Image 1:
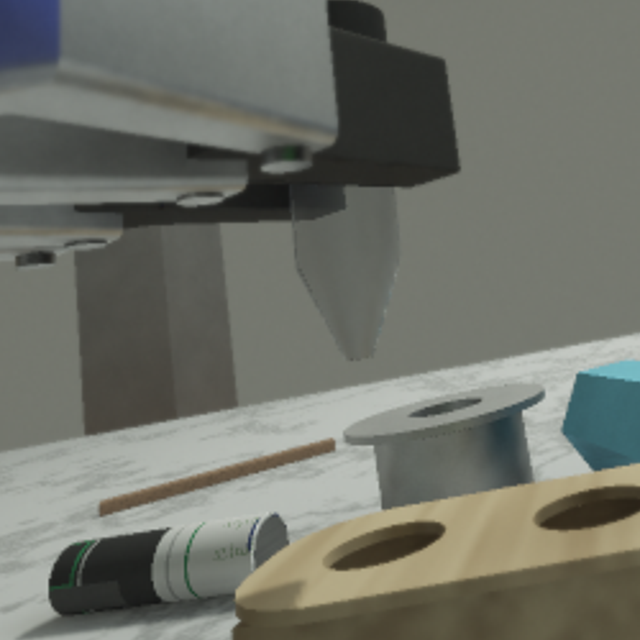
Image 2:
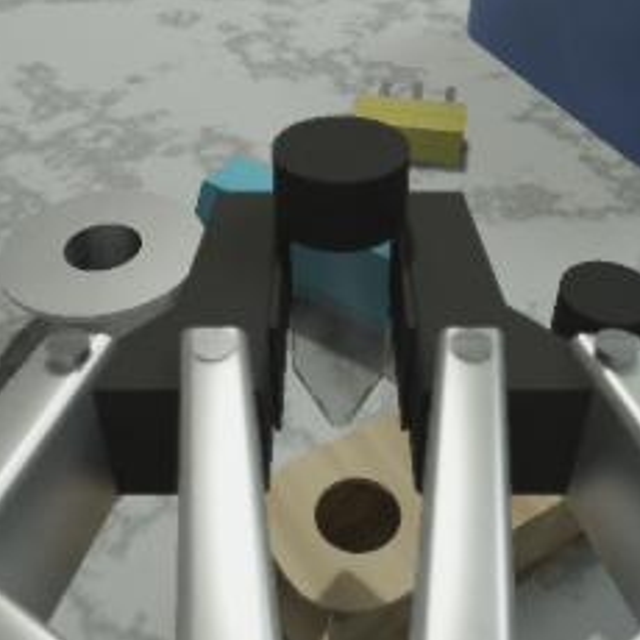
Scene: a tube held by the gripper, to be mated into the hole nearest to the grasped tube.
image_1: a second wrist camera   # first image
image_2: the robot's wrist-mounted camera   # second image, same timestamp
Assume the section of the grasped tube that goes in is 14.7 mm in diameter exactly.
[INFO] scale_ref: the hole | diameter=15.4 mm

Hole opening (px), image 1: [385, 544]
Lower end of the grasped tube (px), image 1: [359, 358]
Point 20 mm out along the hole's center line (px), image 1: [362, 378]
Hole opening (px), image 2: [357, 513]
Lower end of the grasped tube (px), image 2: [339, 419]
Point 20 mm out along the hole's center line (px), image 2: [359, 441]
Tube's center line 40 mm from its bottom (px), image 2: [340, 211]
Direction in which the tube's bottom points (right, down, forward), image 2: [0.00, 0.81, 0.58]
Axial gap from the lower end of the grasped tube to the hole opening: 22.3 mm
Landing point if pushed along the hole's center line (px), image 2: [339, 501]
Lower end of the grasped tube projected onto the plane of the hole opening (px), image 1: [383, 535]
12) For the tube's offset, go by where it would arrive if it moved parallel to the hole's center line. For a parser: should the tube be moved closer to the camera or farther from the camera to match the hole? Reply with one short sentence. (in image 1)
It should be moved closer to the camera.
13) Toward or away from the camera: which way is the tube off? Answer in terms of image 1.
Away from the camera
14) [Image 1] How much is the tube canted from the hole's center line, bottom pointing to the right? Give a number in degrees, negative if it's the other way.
-2
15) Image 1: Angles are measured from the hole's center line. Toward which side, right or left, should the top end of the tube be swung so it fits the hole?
left
